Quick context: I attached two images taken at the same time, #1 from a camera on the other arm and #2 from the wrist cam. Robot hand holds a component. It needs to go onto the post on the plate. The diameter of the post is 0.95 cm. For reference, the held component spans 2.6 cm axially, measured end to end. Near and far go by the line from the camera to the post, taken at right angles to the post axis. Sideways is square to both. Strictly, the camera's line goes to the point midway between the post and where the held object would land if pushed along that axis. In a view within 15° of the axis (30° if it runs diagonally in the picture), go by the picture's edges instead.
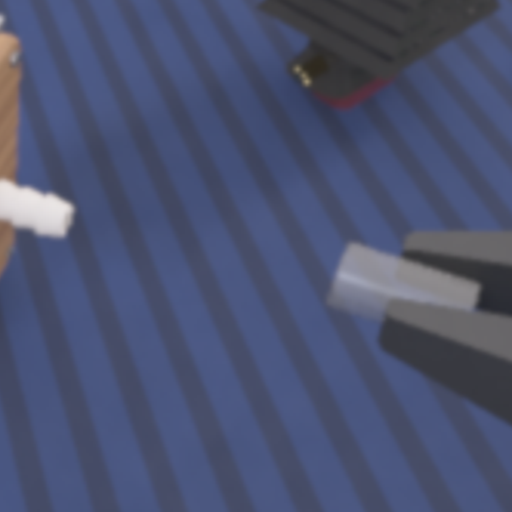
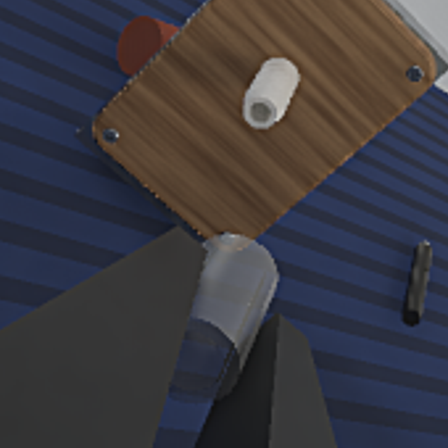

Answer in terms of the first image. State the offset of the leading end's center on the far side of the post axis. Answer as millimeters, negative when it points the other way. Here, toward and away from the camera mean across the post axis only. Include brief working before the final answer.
The first image: leading end at (337, 273), post at (66, 221)
The second image: leading end at (234, 272), post at (260, 112)
Let g be the gap along the axis, d the offset away from the first image's camera, and s the offset downward in the first image
s ≈ -7.4 mm
In the first image it looks 58.3 mm out along the axis: 0.98 g + 0.22 d = 58.3
In the second image it looks 25.2 mm out along the axis: 0.42 g + 0.81 d + 0.4 s = 25.2
Solving: g = 58.5 mm, d = 4.4 mm
Answer: +4.4

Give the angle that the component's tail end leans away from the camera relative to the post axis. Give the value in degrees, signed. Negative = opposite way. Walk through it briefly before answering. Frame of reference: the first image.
If it were straight, the component would be seen about 91° from end-on
It's seen about 88° from end-on
Its tail end leans 91 - 88 = 3° towards the camera, so its leading end points away from the camera
Answer: -3
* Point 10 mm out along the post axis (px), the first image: (107, 234)
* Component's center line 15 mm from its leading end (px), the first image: (411, 298)
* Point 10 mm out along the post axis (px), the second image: (250, 130)
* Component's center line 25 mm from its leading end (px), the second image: (191, 357)
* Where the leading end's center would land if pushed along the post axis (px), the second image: (293, 132)
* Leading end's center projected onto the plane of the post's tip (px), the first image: (79, 192)

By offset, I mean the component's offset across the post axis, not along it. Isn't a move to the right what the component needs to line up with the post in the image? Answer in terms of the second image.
No
